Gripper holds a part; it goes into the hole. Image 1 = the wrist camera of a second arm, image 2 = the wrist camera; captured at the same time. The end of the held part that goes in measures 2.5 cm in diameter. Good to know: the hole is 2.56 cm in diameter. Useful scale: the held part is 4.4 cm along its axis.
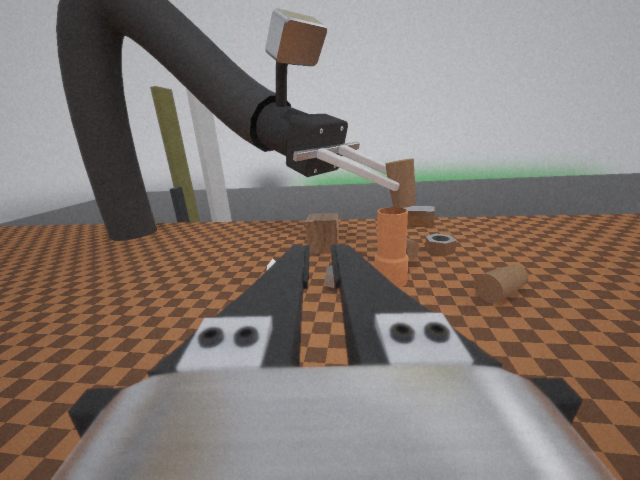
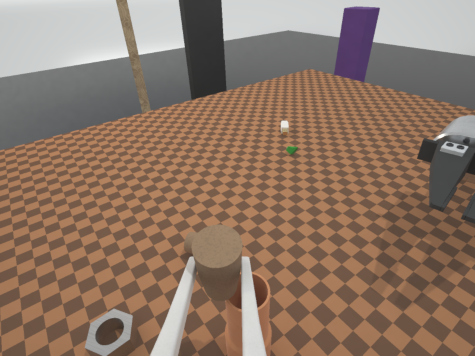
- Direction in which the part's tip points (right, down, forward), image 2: [0.01, 0.73, 0.68]
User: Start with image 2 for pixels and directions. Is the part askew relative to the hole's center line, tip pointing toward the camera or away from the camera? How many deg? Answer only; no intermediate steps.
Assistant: Away, 8°
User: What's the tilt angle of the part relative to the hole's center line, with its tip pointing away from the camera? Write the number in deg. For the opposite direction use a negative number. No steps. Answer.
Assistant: 8
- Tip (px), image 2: (220, 284)
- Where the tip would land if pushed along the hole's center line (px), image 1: (403, 207)
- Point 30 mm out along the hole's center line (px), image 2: (246, 258)
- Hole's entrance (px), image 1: (392, 210)
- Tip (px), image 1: (404, 205)
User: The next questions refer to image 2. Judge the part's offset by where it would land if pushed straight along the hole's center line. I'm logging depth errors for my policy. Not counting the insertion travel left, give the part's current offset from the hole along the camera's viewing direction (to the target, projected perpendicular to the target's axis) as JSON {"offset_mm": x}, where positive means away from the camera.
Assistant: {"offset_mm": 4.3}
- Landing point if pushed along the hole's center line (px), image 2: (221, 286)
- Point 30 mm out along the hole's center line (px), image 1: (393, 179)
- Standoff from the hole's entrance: 2.0 mm
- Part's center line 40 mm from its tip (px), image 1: (399, 164)
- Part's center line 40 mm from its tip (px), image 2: (217, 248)
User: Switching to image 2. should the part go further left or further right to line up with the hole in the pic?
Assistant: further right
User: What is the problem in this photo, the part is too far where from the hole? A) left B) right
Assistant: A
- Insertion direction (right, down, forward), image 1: [0.06, 0.94, 0.34]
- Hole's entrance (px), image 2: (247, 290)
